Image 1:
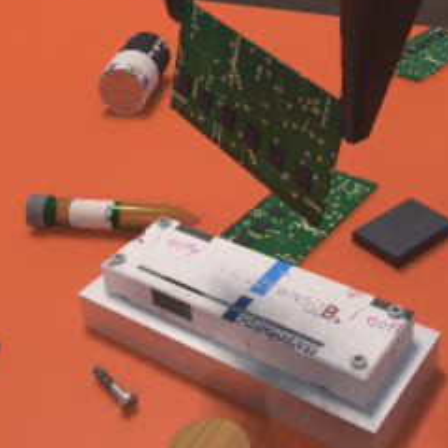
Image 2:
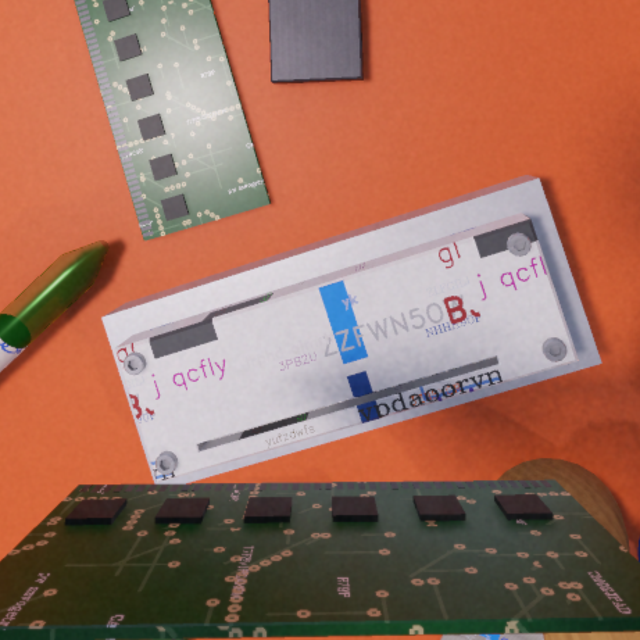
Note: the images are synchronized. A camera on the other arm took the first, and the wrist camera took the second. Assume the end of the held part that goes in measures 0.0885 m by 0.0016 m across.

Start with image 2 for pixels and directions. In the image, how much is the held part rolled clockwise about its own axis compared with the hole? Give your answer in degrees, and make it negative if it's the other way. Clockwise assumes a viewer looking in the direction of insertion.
18

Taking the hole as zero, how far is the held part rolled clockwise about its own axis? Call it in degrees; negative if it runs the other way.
18

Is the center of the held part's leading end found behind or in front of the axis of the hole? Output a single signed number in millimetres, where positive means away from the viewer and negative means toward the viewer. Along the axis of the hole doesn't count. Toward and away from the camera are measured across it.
-10.3

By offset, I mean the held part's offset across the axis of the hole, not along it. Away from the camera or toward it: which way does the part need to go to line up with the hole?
away

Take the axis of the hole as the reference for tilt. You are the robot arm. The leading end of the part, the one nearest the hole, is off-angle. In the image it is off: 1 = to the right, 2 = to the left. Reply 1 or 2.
2

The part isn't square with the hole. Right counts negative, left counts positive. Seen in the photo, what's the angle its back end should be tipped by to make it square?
5°

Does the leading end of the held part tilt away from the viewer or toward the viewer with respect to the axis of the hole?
away

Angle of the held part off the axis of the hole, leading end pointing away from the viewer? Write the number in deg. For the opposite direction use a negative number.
11
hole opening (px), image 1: (224,303)
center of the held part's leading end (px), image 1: (237,162)
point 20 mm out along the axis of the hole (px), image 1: (221,262)
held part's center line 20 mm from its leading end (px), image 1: (246,113)
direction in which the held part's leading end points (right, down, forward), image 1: [-0.18, 0.86, 0.48]
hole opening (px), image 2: (344,405)
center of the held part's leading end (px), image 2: (319,486)
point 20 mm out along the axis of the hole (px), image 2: (338,439)
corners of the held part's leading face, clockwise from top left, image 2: (91,484), (543,479), (543,488), (90,493)
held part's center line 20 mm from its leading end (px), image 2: (319,533)
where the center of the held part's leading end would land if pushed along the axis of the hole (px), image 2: (345,368)
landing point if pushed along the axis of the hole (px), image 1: (246,291)
